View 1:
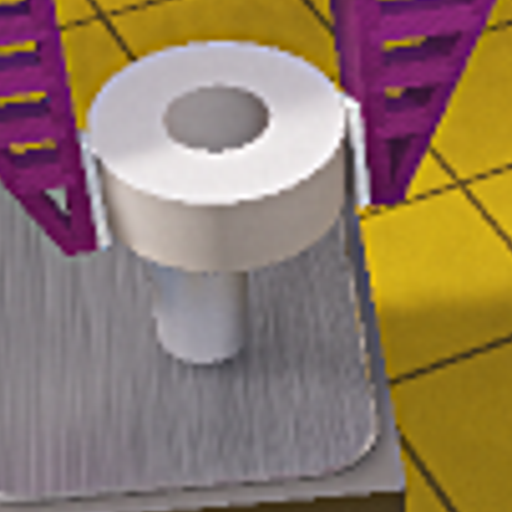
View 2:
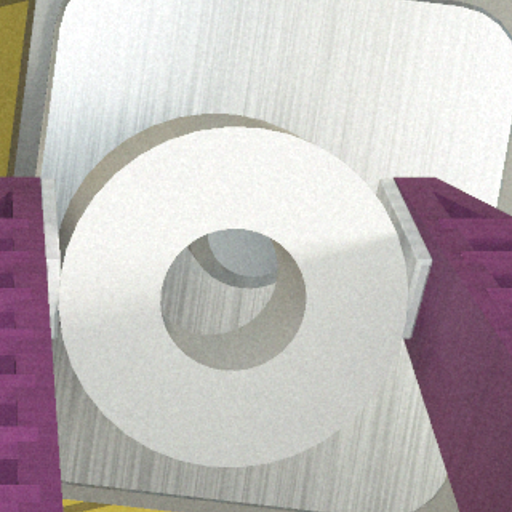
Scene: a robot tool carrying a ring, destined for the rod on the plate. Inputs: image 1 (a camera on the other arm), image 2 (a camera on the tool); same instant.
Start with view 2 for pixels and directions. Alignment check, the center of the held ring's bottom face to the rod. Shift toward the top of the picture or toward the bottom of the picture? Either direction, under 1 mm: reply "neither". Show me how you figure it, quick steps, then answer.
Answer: Leading end at (211, 270), rod at (253, 231)
Gap along the axis ≈ 2.4 mm
Pushed straight on, it lands at (207, 265)
Its miss has a component of 33.6 px toward the bottom of the picture
Scale that way ≈ 8.33 px/mm
Offset = 33.6 / 8.33 = 4.0 mm
Answer: Up
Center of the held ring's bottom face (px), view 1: (223, 190)
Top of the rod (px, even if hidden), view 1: (194, 226)
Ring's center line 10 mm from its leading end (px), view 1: (217, 133)
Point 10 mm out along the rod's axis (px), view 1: (188, 170)
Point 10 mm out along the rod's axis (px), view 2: (274, 251)
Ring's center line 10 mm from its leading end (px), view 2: (228, 293)
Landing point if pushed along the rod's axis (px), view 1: (224, 203)
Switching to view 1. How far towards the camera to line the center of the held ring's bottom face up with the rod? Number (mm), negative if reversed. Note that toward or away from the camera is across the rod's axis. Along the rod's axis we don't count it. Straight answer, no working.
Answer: 4.6
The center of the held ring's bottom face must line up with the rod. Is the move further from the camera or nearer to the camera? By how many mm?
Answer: 4.6 mm nearer
